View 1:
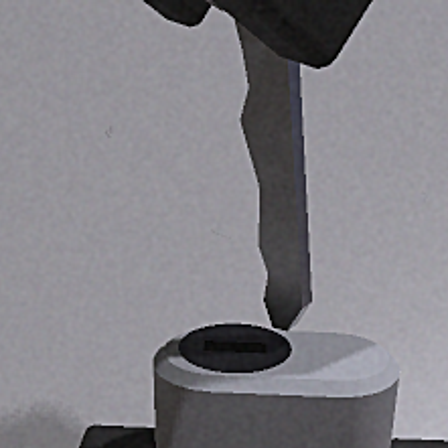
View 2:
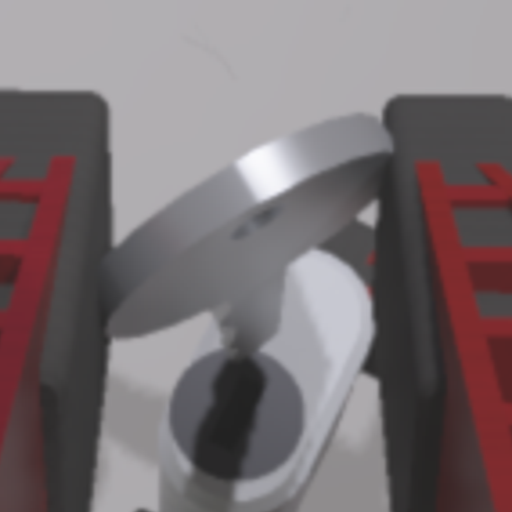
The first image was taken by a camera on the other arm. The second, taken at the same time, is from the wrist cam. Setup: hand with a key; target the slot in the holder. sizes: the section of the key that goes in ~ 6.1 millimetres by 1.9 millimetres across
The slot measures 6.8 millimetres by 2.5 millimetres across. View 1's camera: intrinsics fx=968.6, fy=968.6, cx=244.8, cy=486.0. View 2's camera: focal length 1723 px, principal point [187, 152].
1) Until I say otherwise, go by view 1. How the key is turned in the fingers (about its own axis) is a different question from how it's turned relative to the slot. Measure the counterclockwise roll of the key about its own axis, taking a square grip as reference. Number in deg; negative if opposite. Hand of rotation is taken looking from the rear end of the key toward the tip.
+31.0
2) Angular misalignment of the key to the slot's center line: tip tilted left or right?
Right
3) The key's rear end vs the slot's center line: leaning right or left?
Left
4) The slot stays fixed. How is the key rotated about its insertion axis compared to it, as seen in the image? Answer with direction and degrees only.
clockwise 33.1 degrees
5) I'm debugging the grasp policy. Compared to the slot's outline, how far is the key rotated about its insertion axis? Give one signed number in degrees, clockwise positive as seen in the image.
33.1°
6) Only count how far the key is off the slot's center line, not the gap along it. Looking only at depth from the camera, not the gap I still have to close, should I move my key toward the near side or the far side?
Toward the near side.
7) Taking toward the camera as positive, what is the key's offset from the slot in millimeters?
-2 mm
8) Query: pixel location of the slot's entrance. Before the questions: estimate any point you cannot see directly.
[235, 347]
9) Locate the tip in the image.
[284, 326]
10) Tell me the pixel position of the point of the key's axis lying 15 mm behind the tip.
[275, 187]
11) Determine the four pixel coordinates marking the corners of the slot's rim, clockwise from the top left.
[204, 341], [266, 343], [266, 353], [202, 351]
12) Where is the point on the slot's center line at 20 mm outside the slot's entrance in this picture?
[238, 156]
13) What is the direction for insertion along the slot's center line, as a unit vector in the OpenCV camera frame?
[-0.02, 0.83, 0.56]
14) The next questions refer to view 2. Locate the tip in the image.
[243, 346]
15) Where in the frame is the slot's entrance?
[237, 413]
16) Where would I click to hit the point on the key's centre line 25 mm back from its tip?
[244, 285]
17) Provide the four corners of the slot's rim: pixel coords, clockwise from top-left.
[241, 374], [266, 386], [232, 453], [207, 440]
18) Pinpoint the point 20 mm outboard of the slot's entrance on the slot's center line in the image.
[247, 349]
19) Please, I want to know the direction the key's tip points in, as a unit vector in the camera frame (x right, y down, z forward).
[0.03, 0.29, 0.96]
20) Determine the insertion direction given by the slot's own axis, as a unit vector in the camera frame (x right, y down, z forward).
[-0.01, 0.39, 0.92]
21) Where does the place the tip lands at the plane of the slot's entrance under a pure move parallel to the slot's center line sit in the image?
[242, 352]
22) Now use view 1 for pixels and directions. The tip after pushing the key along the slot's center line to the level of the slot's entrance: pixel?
[284, 341]
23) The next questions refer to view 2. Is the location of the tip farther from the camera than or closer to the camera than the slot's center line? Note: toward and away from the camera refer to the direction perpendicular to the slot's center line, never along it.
Farther
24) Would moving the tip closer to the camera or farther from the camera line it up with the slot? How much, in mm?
6 mm closer
